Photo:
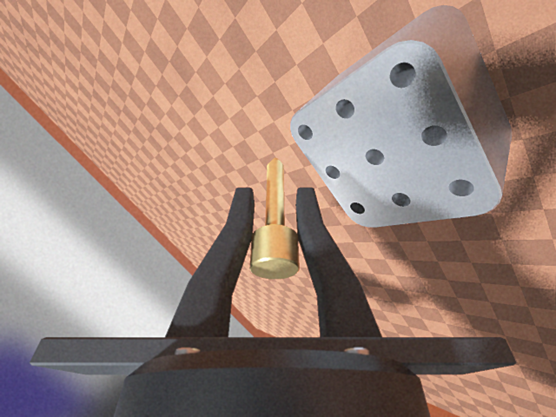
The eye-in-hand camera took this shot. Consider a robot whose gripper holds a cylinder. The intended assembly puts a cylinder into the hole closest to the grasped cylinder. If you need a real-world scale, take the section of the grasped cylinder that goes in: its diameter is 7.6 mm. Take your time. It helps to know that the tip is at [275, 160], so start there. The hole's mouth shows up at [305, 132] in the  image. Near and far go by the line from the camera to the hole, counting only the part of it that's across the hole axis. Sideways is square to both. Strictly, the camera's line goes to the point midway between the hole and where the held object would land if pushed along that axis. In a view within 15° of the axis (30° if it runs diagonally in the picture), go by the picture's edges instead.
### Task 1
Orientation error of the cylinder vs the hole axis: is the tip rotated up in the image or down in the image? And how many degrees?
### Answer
29° up

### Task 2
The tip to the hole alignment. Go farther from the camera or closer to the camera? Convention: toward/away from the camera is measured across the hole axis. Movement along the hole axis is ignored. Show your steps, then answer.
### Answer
Tip at [275, 160], hole at [305, 132]
Gap along the axis ≈ 18.4 mm
Pushed straight in, it lands at [295, 139]
Its miss has a component of 11.9 px farther from the camera
Scale that way ≈ 1.52 px/mm
Offset = 11.9 / 1.52 = 7.8 mm
Answer: closer

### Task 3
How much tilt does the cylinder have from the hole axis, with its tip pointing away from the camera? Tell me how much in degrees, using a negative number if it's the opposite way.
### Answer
18
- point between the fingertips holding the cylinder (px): [275, 197]
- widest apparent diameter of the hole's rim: 17 px
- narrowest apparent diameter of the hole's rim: 13 px
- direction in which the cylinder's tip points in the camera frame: [0.00, -0.80, 0.60]
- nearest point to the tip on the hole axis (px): [284, 153]
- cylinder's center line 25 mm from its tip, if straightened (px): [242, 193]
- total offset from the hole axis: 7.9 mm
